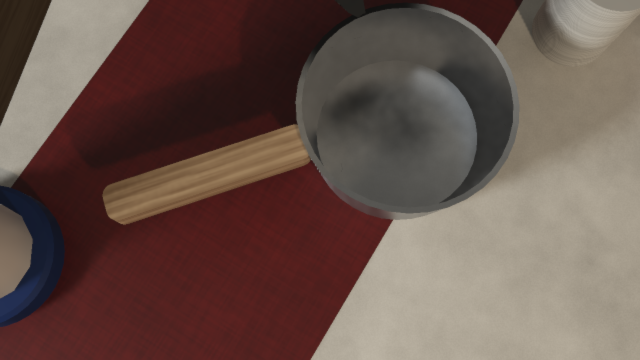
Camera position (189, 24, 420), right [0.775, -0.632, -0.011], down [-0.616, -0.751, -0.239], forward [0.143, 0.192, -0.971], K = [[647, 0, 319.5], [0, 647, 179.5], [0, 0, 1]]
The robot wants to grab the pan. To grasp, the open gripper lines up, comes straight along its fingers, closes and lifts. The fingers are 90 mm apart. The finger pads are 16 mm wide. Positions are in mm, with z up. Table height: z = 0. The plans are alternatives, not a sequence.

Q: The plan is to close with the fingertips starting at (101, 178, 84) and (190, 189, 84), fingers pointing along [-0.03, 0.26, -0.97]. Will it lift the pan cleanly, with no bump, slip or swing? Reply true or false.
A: false

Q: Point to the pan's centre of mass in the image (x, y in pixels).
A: (388, 128)

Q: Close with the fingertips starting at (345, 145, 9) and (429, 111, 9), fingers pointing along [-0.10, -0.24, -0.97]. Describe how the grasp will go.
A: A finger hits the pan on the way in.
